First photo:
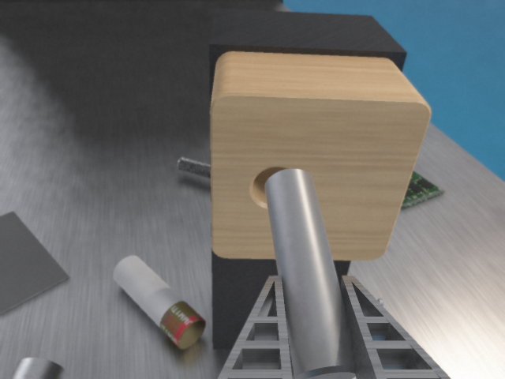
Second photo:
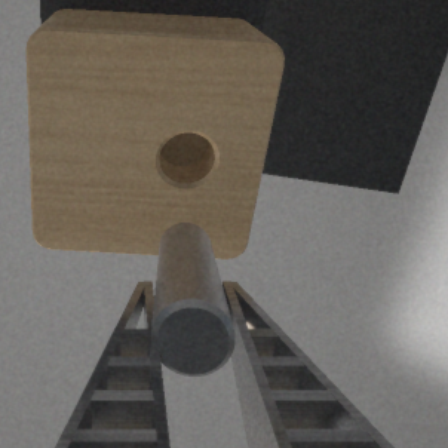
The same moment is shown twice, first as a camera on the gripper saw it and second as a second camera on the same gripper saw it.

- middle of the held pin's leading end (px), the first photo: x=288, y=181
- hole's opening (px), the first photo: x=276, y=188
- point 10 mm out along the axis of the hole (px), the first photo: x=278, y=208
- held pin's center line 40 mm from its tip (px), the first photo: x=318, y=331
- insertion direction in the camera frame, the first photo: [-0.03, -0.59, 0.80]
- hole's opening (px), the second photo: x=187, y=160
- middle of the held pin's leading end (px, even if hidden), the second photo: x=185, y=246
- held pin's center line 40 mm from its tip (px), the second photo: x=190, y=314
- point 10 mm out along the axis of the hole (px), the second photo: x=191, y=176
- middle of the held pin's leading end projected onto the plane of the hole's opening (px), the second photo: x=179, y=210
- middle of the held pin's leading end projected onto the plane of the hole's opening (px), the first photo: x=282, y=146

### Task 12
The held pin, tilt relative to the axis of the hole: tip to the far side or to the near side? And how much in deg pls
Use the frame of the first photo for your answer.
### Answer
near side, 18 deg

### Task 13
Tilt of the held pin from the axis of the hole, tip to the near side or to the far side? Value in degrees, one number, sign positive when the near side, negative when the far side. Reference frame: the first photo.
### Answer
+18

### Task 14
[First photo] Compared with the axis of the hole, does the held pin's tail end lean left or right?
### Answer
right

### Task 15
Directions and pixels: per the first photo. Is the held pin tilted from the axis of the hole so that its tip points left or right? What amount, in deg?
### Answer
left, 2 deg

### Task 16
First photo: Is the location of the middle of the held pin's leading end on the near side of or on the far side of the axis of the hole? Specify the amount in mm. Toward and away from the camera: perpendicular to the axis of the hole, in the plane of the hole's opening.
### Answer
near side, 15.4 mm

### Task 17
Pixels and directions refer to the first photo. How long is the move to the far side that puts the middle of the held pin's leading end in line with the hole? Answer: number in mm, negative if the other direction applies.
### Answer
+15.4

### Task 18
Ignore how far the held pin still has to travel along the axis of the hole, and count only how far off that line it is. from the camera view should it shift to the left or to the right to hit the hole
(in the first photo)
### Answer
to the left

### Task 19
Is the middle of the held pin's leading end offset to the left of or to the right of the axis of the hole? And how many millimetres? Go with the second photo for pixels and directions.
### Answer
left, 5.1 mm

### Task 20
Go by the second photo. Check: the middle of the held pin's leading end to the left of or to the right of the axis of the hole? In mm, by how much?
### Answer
left, 5.1 mm
